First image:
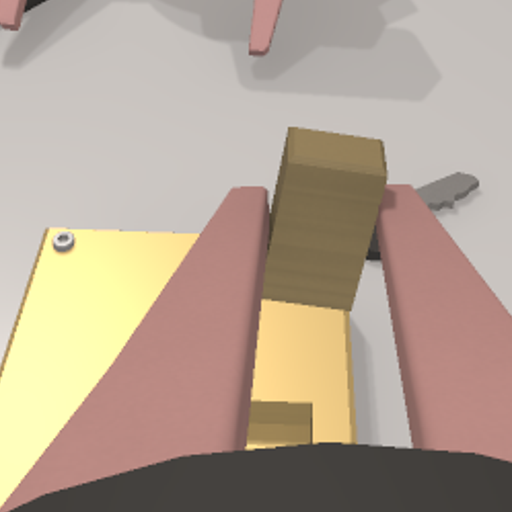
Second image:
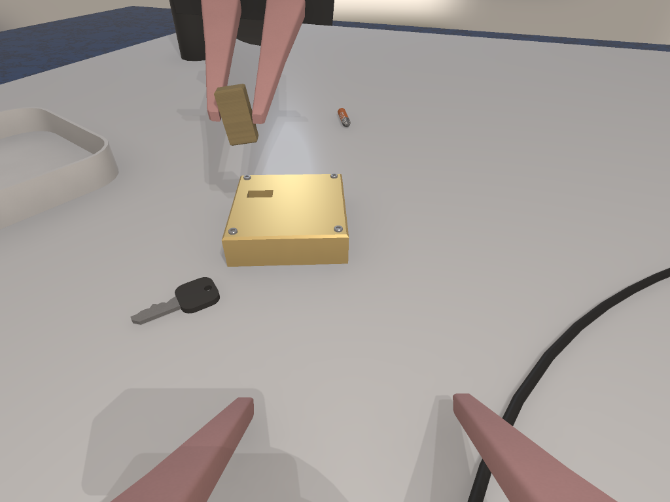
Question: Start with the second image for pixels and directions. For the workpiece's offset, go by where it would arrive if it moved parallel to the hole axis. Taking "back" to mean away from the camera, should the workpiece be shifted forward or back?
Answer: forward

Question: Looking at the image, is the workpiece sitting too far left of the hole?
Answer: Yes

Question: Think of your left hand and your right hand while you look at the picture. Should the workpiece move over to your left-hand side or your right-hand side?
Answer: It should move over to the right-hand side.

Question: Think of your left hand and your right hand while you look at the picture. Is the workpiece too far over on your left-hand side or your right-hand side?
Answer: It's too far over on the left-hand side.

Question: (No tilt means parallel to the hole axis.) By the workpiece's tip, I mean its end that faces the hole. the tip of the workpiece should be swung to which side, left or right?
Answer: left

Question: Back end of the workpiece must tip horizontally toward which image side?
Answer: Right

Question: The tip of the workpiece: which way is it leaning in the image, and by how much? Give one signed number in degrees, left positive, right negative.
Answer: -8°
